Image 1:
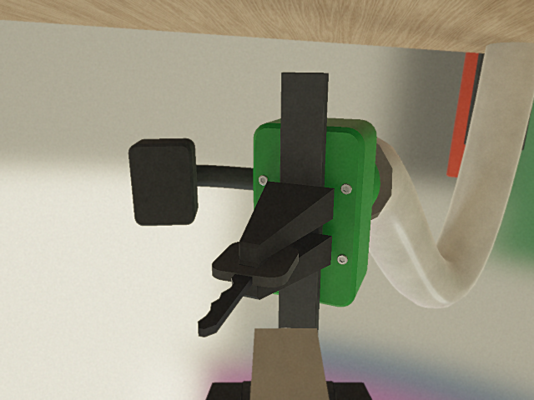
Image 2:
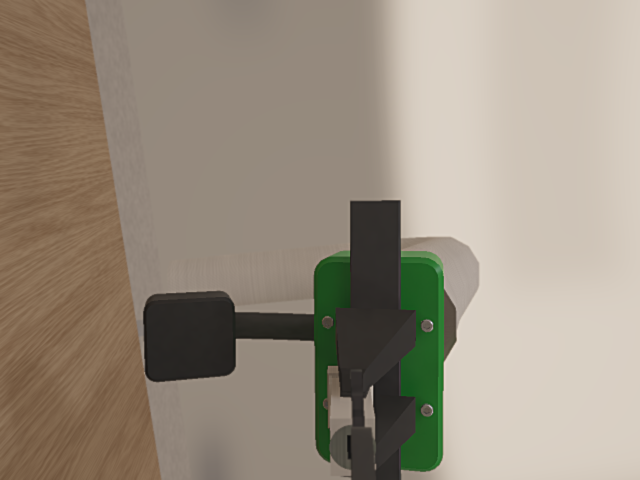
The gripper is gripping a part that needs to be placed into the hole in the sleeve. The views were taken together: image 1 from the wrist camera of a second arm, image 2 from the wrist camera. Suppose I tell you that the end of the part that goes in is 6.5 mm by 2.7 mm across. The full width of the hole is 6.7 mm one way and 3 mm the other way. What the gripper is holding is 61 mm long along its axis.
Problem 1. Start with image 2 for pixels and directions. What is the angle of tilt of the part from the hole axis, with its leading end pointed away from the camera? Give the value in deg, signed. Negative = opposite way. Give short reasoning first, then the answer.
Leading end at (356, 372)
30 mm back along its center line: (360, 460)
If it were straight, that would be at (360, 419)
The difference has a component of 43.3 px away from the camera
At about 4.96 px/mm, that's 43.3 / 4.96 = 8.7 mm
Its rear end leans asin(8.7 / 30) = 17° that way, so its leading end points toward the camera
Answer: -17

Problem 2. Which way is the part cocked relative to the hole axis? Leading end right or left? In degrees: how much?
right, 1 deg

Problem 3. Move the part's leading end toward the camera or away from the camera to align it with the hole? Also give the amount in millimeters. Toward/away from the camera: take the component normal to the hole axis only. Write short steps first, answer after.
Image 2: leading end at (356, 372), hole at (352, 447)
Image 1: leading end at (201, 332), hole at (285, 348)
Let g be the gap along the axis, d the offset away from image 2's camera, and s the offset to the right in image 2
s ≈ 2.2 mm
In image 2 it looks -17.4 mm out along the axis: 0.41 g + 0.91 d - 0.02 s = -17.4
In image 1 it looks 5.1 mm out along the axis: 0.58 g - 0.09 d - 0.81 s = 5.1
Solving: g = 8.3 mm, d = -22.8 mm
Answer: away, 22.8 mm

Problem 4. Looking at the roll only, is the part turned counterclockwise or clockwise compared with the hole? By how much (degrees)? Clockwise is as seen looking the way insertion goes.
0 deg
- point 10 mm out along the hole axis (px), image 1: (284, 327)
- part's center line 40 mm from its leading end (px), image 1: (249, 270)
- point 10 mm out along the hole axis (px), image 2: (353, 464)
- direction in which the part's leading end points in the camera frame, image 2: [0.03, -0.35, 0.94]
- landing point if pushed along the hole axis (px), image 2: (355, 363)
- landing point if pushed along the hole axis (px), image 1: (196, 351)

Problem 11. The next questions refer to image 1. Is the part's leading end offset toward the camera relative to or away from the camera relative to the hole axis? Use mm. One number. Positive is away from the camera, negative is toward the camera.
3.2

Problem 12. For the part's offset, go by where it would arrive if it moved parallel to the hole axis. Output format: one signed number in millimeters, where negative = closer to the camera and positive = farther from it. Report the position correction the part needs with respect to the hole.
-3.2
